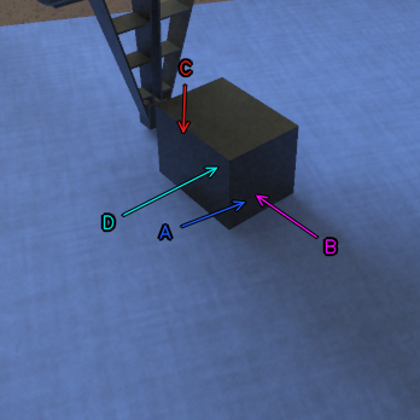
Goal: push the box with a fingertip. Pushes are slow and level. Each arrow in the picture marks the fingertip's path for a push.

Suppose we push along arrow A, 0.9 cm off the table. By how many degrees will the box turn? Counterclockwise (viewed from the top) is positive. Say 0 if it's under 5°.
35
